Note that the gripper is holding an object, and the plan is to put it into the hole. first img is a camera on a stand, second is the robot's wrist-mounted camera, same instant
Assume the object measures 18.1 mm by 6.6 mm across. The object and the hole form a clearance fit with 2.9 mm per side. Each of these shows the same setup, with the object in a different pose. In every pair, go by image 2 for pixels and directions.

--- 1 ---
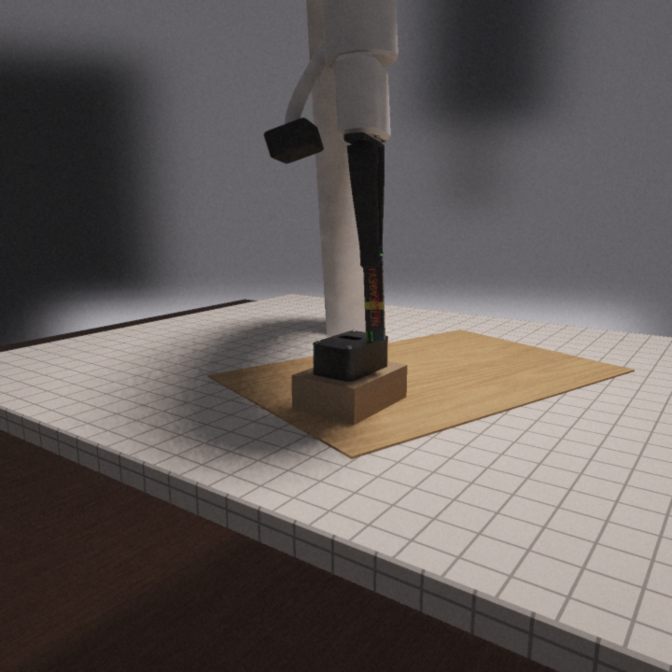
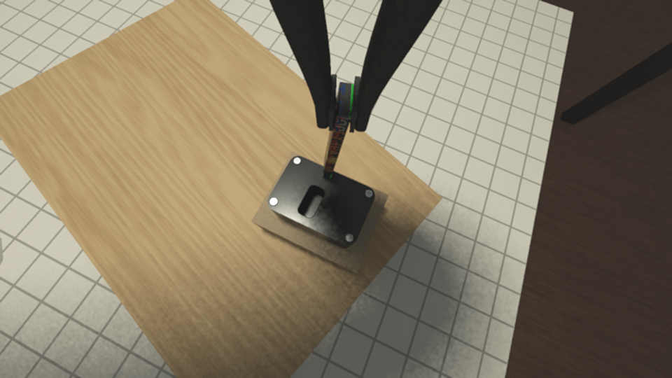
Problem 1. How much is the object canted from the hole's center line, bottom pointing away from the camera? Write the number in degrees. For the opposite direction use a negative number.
2
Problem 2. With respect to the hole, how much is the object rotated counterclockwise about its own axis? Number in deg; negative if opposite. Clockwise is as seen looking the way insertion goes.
21
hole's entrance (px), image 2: (311, 201)
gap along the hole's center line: 1 mm

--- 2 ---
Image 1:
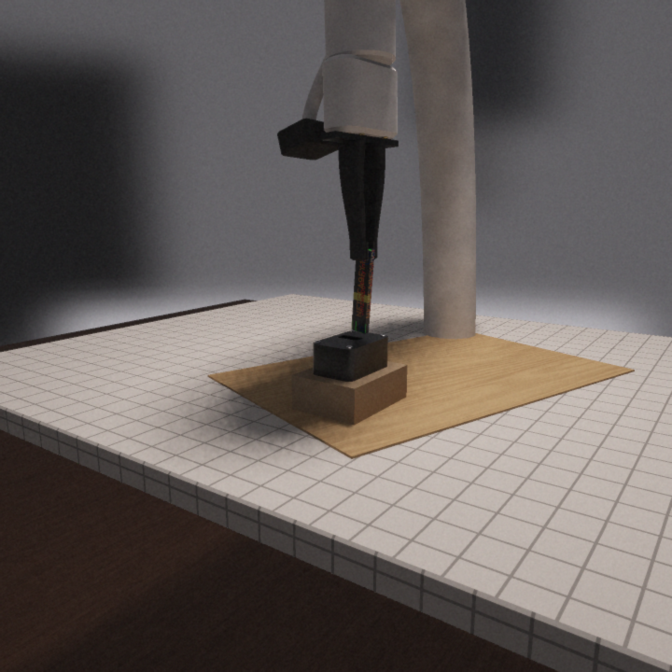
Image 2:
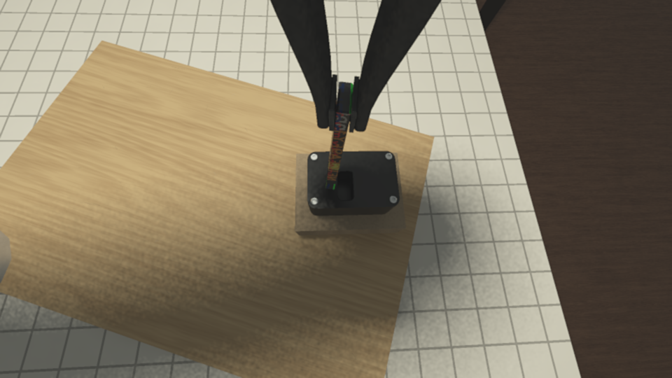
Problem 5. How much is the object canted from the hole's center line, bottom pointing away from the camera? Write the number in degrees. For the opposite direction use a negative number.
-7
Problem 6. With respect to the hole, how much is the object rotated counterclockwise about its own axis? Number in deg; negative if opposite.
-6
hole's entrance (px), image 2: (345, 185)
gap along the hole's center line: 5 mm

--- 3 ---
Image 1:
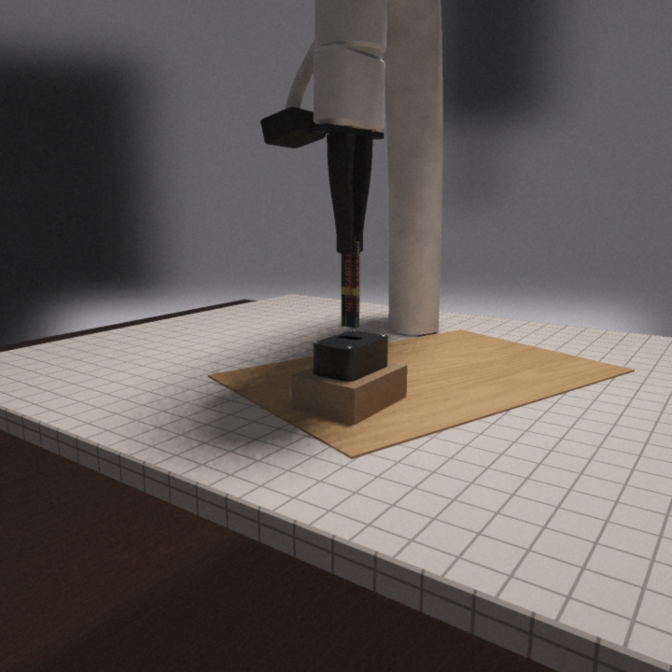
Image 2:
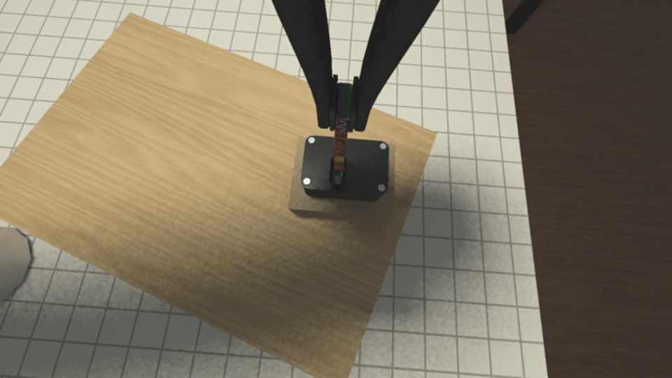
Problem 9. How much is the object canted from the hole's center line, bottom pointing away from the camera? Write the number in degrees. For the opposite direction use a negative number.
0
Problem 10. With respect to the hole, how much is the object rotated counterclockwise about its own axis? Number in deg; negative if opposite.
0
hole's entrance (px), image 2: (338, 169)
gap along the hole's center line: 11 mm

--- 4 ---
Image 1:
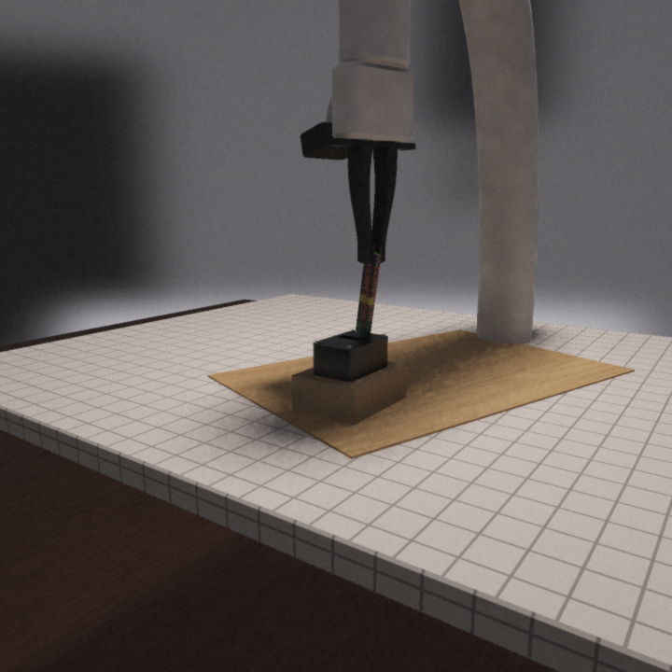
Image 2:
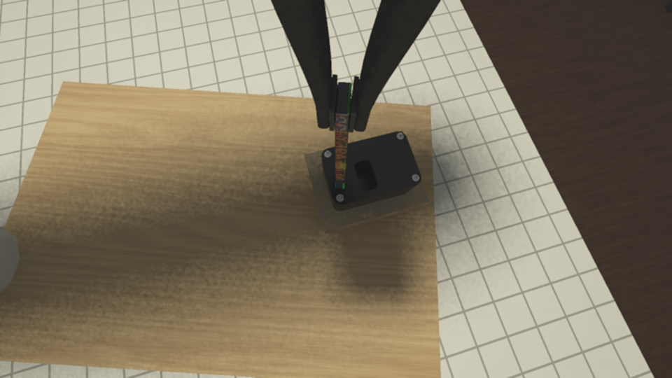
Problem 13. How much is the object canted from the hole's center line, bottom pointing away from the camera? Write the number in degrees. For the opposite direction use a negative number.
-8
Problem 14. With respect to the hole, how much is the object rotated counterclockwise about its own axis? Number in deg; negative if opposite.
-20
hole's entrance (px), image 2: (365, 174)
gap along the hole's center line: 1 mm

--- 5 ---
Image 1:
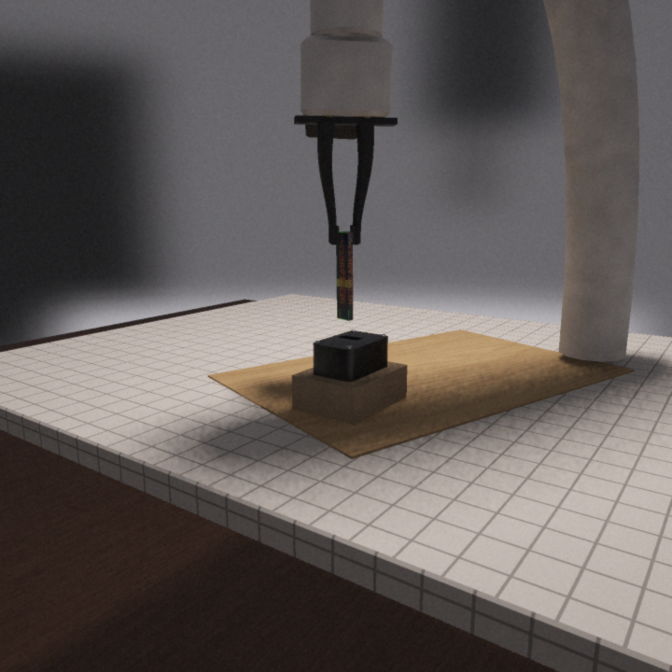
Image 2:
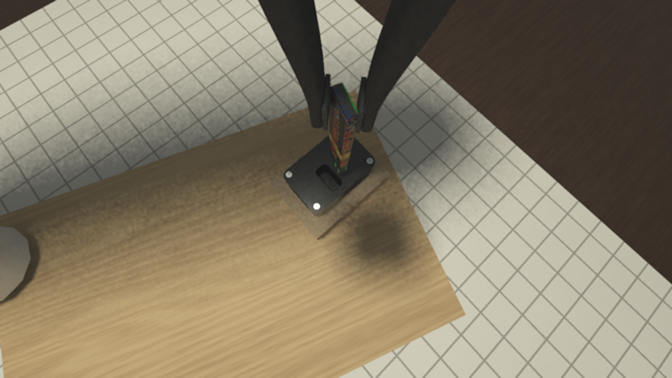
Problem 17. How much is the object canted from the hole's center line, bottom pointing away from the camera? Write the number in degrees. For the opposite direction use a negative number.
1
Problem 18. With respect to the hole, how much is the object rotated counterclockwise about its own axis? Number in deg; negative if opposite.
-17
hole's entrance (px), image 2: (328, 177)
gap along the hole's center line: 20 mm

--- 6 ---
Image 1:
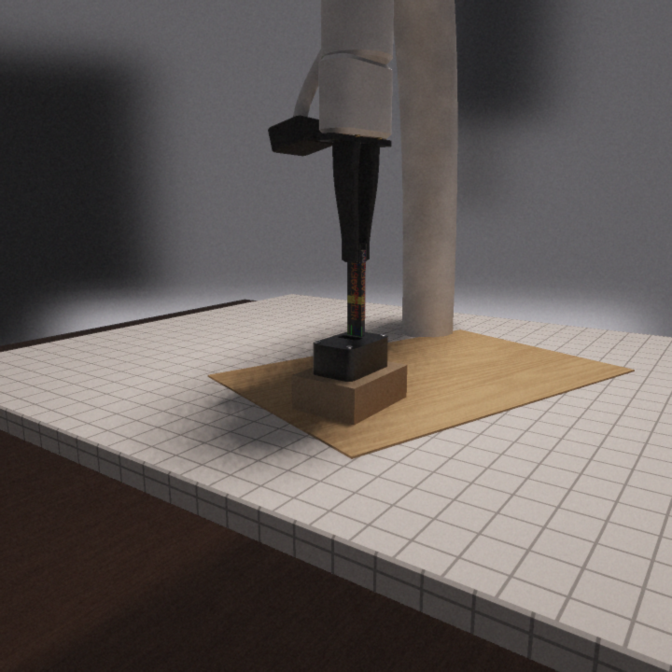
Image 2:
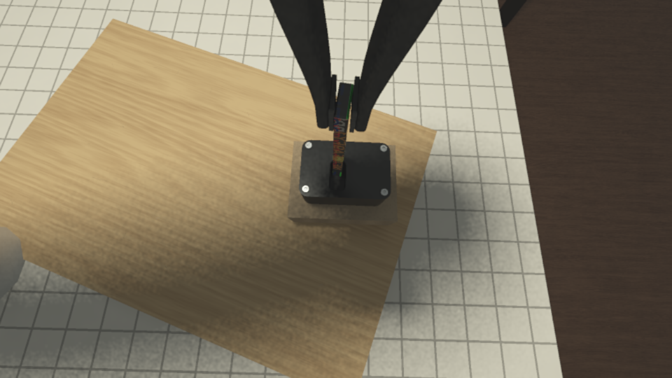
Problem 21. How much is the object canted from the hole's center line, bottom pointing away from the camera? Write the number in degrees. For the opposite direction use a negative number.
0
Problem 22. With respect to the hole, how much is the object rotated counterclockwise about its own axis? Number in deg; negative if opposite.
-6
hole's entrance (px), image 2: (337, 175)
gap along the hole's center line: 3 mm
